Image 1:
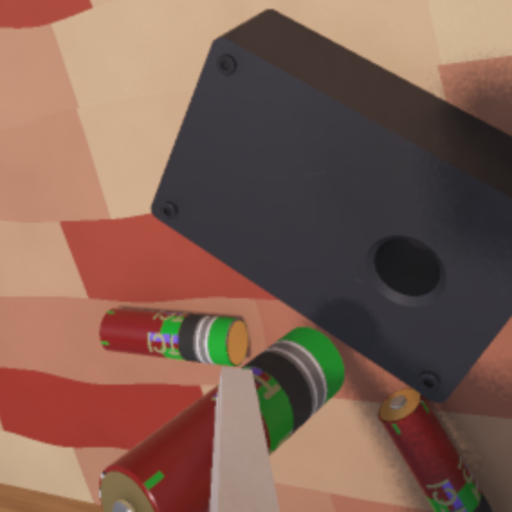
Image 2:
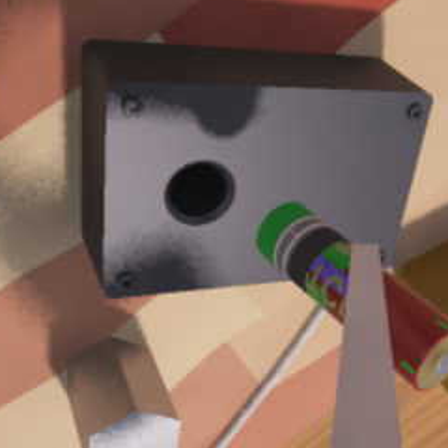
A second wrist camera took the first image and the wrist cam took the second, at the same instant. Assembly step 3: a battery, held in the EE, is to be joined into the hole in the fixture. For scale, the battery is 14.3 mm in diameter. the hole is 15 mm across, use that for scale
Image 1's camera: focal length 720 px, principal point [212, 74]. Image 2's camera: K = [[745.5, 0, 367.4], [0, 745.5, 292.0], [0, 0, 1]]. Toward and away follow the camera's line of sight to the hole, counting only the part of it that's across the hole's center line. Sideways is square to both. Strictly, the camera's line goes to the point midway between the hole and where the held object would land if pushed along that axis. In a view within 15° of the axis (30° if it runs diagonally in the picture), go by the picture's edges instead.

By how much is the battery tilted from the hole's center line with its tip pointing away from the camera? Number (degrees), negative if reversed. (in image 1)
3
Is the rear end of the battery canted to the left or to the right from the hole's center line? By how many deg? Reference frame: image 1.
14° left
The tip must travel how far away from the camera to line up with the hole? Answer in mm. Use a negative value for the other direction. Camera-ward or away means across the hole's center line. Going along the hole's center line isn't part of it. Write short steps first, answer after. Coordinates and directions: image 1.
Image 1: tip at [314, 360], hole at [404, 271]
Image 2: tip at [281, 229], hole at [200, 193]
Let g be the gap along the axis, d the offset away from image 1's camera, and s the offset to the right in image 1
s ≈ -8.4 mm
In image 1 it looks 23.7 mm out along the axis: 0.58 g + 0.81 d + 0.03 s = 23.7
In image 2 it looks 15.7 mm out along the axis: 0.54 g - 0.73 d - 0.41 s = 15.7
Solving: g = 31.8 mm, d = 6.8 mm
So: -6.8
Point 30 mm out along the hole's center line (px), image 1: [367, 354]
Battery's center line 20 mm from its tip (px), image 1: [253, 411]
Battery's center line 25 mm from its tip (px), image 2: [354, 289]
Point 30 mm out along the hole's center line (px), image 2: [241, 256]
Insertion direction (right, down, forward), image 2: [-0.46, -0.56, 0.69]
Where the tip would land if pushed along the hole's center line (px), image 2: [233, 166]
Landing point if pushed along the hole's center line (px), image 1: [360, 274]
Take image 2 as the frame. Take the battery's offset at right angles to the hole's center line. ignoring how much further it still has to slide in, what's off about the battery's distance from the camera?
it's too close
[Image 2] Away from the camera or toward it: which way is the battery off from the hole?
toward
